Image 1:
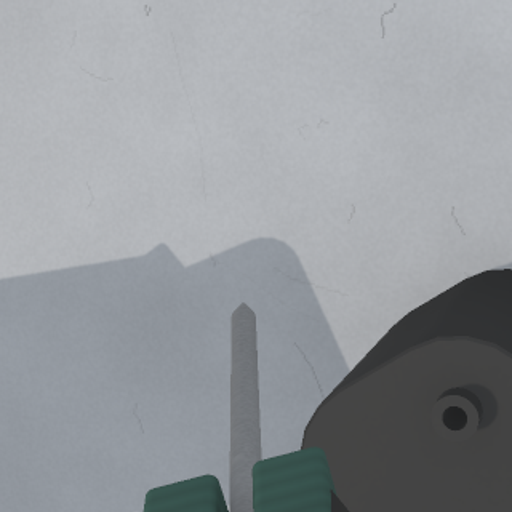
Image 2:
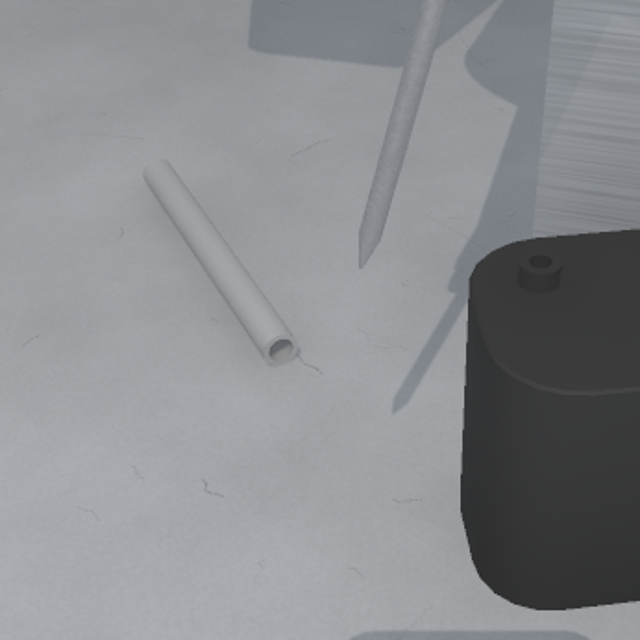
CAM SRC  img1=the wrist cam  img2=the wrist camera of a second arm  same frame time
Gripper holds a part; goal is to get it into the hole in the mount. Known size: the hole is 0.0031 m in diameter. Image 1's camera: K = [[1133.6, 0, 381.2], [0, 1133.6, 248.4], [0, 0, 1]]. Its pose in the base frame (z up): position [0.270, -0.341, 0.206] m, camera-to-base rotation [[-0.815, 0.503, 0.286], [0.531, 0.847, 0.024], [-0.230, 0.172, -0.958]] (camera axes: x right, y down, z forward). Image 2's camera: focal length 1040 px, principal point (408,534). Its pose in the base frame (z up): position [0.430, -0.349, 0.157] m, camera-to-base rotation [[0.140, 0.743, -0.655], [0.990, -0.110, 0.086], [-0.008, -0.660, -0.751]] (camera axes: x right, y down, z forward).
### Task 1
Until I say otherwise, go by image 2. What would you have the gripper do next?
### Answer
Tilt the part's rear end 16° left and 15° closer to the camera, pivoting on its leading end. Shift the part 23 mm right and 16 mm farther from the camera. Then push it straight in.
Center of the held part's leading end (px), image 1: (243,304)
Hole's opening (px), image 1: (454,418)
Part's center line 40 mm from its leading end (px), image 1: (246,486)
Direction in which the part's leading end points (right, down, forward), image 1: [-0.12, -0.33, 0.94]
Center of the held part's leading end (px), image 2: (360,268)
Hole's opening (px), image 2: (540,261)
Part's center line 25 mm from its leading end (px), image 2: (421,50)
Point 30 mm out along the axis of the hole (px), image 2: (563,36)
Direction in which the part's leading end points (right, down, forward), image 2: [-0.29, 0.79, 0.54]
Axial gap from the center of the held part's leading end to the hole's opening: 9 mm
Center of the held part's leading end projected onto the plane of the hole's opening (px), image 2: (363,330)
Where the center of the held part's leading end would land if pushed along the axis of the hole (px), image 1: (269,287)

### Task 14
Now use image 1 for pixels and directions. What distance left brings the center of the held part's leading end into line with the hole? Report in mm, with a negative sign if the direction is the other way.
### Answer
-23
